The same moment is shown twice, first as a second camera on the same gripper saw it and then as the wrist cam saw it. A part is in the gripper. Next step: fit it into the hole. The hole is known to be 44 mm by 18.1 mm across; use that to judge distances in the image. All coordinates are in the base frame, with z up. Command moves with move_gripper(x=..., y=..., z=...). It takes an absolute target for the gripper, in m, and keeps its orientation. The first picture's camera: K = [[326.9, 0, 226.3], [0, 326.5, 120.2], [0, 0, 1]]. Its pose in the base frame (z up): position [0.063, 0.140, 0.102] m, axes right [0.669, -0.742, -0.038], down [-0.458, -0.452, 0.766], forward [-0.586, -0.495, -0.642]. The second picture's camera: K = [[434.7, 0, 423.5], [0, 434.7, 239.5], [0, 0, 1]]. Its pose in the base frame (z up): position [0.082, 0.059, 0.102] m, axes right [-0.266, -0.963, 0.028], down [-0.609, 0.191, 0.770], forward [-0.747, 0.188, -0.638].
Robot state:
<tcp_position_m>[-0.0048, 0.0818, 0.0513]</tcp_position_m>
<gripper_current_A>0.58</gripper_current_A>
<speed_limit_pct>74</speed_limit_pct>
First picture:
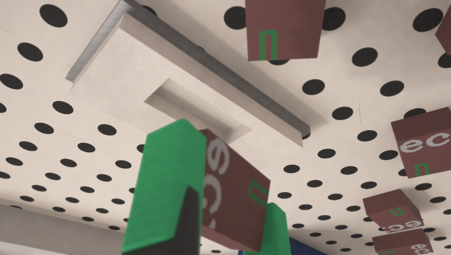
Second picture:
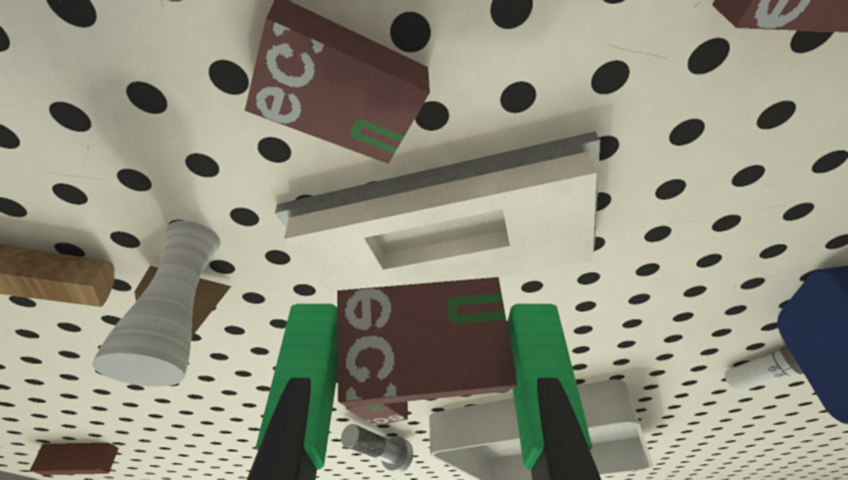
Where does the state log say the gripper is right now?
[-0.0048, 0.0818, 0.0513]
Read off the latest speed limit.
74%
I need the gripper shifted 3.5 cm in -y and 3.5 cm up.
move_gripper(x=-0.0048, y=0.0468, z=0.0863)
